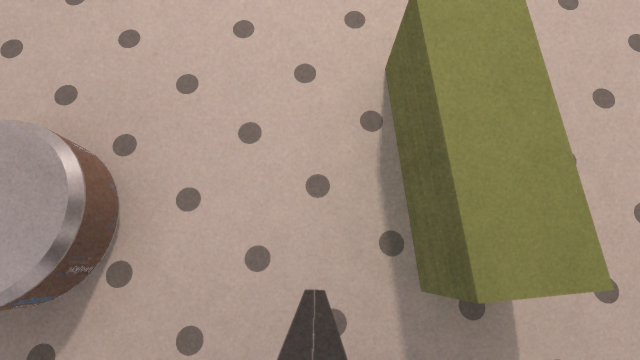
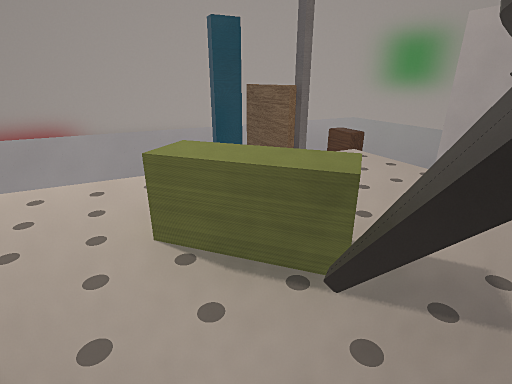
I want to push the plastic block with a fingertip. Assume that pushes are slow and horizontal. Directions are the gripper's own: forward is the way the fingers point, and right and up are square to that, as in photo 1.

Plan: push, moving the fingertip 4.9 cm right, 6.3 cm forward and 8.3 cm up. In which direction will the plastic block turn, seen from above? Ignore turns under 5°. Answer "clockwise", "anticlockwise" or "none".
clockwise

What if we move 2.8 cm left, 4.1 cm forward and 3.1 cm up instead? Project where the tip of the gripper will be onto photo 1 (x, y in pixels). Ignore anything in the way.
[259, 180]

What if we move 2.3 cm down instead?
[313, 337]

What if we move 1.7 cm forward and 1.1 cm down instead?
[315, 287]

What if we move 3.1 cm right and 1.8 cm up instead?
[399, 259]

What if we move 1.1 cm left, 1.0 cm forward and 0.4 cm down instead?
[288, 283]

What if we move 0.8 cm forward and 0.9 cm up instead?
[315, 264]
